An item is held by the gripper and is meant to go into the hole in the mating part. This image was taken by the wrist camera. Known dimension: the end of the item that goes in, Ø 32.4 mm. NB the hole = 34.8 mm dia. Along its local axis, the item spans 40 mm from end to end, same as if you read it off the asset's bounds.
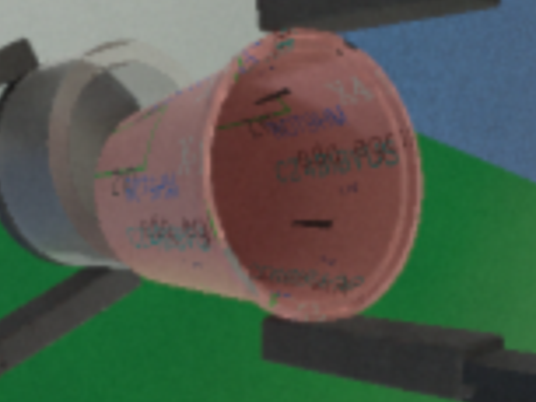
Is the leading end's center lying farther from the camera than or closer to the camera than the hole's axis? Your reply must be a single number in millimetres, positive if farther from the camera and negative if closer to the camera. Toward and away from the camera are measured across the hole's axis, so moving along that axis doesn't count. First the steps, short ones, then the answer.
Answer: Leading end at [174, 193], hole at [141, 151]
Gap along the axis ≈ 8.7 mm
Pushed straight in, it lands at [142, 196]
Its miss has a component of 4.1 px closer to the camera
Scale that way ≈ 3.93 px/mm
Offset = 4.1 / 3.93 = 1.0 mm
=> -1.0

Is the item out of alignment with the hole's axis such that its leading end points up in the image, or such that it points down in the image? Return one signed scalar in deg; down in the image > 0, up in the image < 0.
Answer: 2

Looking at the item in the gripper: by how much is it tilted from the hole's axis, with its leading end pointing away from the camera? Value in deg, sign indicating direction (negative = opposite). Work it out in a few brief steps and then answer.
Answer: If it were straight, the item would be seen about 44° from end-on
It's seen about 32° from end-on
Its tail end leans 44 - 32 = 12° closer to the camera, so its leading end points farther from the camera
=> 12

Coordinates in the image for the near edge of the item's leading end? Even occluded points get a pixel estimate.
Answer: [95, 204]

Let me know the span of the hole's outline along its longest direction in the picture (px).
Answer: 183

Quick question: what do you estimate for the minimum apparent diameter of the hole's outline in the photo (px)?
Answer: 135

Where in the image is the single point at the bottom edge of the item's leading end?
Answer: [185, 282]

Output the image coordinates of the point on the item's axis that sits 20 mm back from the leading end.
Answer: [239, 184]

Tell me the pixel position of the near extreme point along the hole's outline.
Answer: [68, 159]
